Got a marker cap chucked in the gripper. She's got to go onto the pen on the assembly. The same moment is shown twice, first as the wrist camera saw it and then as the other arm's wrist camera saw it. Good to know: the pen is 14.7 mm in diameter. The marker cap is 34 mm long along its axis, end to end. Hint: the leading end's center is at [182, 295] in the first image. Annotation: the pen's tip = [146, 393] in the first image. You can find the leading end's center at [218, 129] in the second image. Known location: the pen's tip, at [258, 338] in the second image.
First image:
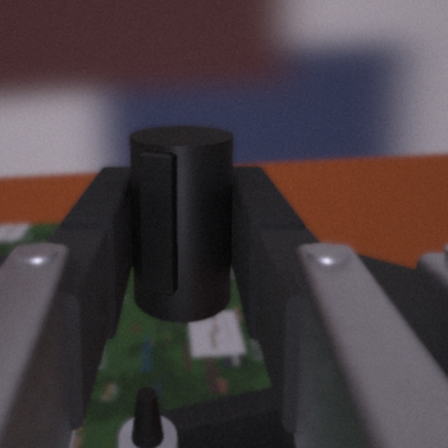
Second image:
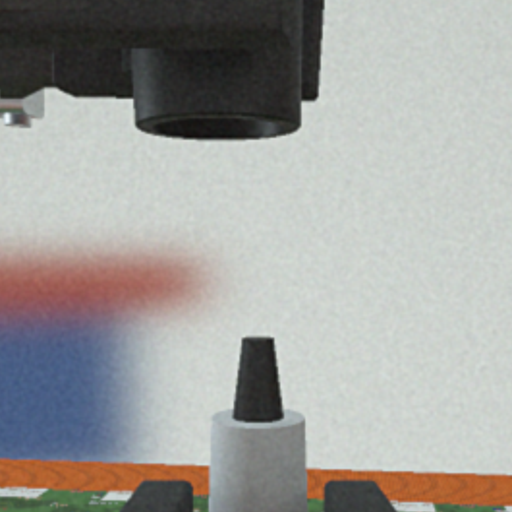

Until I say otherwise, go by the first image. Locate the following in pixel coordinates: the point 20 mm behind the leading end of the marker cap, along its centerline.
[181, 202]
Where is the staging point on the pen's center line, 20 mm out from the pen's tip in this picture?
[145, 311]
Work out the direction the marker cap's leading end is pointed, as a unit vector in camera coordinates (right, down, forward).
[0.01, 0.98, 0.20]
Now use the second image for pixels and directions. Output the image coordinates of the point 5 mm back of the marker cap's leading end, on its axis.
[217, 83]
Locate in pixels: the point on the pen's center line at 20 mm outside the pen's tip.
[257, 185]
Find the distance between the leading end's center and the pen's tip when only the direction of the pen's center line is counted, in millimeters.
25.8
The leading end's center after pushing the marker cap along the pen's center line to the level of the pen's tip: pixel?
[221, 345]
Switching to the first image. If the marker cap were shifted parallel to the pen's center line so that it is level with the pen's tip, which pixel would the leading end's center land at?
[182, 405]
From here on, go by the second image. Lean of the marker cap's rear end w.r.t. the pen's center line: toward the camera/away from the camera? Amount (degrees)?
0 degrees
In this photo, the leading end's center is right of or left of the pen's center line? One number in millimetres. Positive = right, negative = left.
-4.9
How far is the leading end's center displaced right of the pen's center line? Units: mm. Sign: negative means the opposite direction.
-4.9
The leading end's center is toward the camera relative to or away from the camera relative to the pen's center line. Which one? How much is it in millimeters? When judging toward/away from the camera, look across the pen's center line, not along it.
7.1 mm toward
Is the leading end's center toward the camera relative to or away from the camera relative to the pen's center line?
toward
